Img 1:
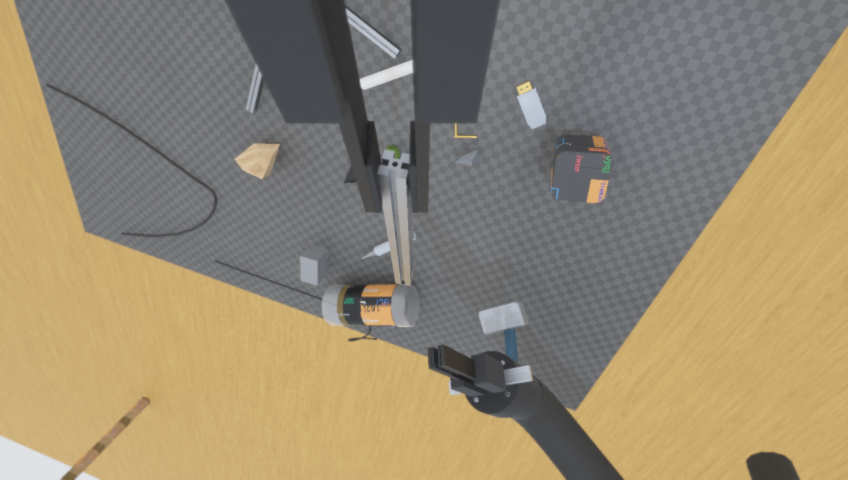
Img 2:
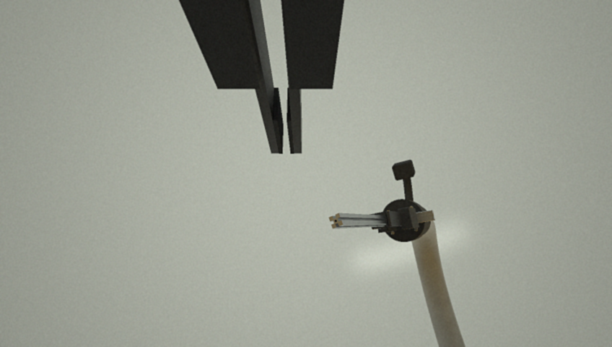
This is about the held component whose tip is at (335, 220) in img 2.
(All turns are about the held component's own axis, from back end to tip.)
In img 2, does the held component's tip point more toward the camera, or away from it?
Toward

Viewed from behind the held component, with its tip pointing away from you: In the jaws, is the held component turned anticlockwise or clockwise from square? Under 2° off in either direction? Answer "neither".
Clockwise

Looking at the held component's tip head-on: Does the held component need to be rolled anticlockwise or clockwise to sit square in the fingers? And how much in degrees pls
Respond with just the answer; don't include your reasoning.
Clockwise, 12°

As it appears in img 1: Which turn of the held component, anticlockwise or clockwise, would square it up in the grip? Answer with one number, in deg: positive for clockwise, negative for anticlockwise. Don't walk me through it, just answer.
-12

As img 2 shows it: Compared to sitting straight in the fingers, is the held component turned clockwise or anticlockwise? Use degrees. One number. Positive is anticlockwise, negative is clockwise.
12
